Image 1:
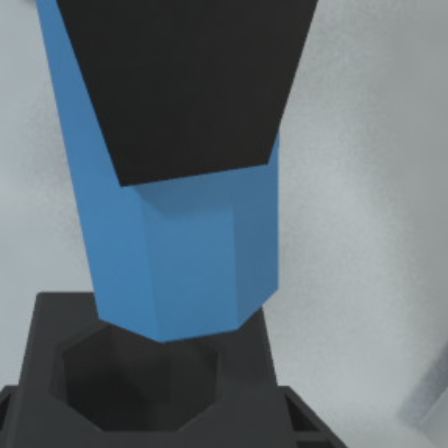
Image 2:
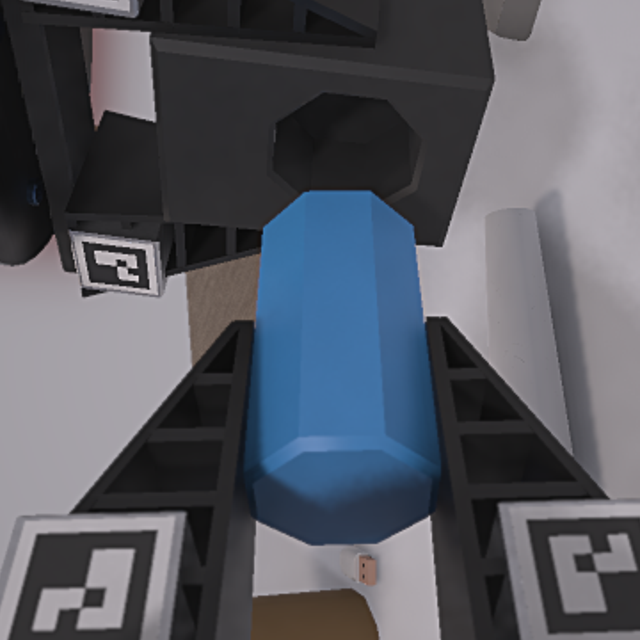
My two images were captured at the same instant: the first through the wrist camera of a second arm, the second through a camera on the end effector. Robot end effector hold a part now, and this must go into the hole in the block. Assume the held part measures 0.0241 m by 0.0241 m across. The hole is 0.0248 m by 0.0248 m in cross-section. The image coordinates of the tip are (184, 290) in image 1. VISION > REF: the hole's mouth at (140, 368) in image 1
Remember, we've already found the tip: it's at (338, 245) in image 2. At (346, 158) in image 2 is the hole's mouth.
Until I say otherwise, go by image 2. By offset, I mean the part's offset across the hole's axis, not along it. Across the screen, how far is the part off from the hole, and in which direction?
1 mm to the left
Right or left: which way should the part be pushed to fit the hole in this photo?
It should be pushed to the right.
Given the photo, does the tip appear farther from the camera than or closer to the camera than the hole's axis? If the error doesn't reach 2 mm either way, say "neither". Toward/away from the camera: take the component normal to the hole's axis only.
Farther
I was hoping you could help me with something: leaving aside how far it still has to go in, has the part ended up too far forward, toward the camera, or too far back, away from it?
back
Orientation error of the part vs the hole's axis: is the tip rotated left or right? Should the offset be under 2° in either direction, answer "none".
none
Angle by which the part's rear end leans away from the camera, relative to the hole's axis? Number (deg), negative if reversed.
-7
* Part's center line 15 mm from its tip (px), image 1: (174, 191)
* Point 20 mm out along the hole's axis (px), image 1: (139, 255)
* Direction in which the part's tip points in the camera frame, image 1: [0.10, 0.75, 0.66]
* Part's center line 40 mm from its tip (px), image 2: (342, 442)
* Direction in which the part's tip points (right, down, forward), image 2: [-0.04, -0.72, 0.69]
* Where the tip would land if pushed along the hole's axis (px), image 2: (340, 184)
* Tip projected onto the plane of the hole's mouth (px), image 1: (180, 369)
